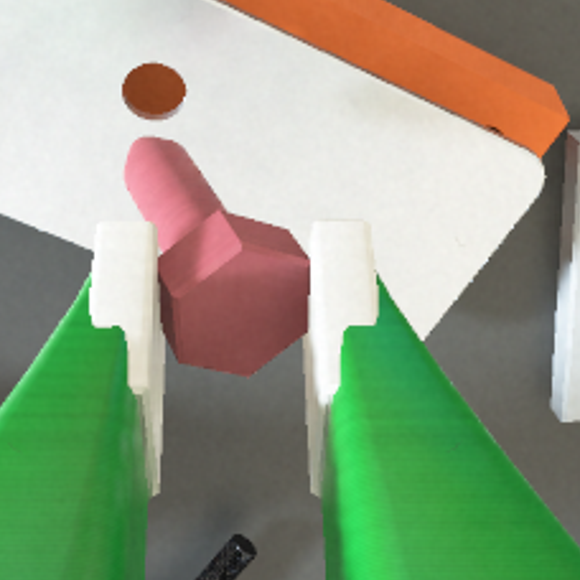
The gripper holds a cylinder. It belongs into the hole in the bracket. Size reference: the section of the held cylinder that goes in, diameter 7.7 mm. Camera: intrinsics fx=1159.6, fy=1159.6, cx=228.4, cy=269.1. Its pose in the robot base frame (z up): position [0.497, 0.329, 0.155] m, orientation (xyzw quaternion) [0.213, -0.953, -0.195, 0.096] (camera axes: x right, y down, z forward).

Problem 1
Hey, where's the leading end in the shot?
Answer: x=146, y=152
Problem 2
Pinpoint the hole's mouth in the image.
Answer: x=154, y=92
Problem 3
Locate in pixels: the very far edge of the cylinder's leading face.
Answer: x=145, y=169
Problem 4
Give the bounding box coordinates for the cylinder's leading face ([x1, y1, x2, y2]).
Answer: [128, 135, 164, 169]
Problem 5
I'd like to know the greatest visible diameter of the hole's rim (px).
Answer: 65 px
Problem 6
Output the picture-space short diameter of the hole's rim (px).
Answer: 58 px
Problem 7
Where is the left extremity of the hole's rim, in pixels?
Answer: x=121, y=88
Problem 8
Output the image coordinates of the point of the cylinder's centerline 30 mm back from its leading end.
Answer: x=234, y=295
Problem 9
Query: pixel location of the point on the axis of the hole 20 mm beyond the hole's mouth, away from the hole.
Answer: x=144, y=178
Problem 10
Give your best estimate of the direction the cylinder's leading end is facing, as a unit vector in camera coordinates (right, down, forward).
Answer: [-0.32, -0.52, 0.79]
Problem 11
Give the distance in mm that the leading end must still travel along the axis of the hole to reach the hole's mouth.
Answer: 14.6 mm
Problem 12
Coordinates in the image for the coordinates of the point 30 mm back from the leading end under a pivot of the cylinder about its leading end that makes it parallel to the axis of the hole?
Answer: x=127, y=320
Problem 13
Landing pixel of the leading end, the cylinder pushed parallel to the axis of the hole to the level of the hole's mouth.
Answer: x=153, y=91
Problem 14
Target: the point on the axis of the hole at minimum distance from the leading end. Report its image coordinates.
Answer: x=147, y=153
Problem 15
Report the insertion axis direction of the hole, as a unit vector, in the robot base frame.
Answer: [0.00, -0.22, -0.97]
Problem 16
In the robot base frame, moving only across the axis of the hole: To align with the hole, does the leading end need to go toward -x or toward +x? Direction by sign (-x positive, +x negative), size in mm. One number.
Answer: 0.1
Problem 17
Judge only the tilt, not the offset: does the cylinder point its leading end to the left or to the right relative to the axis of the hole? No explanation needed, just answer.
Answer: left
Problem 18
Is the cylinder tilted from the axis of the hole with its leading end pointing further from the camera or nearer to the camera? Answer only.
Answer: further
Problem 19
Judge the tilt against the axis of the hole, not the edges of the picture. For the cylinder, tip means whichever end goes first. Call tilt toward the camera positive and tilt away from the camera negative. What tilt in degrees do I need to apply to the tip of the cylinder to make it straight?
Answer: +5.8°
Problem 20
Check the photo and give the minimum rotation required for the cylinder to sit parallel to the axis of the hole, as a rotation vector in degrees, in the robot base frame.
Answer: [-11, 15, -3]
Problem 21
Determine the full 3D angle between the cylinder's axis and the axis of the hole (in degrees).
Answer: 19.2°
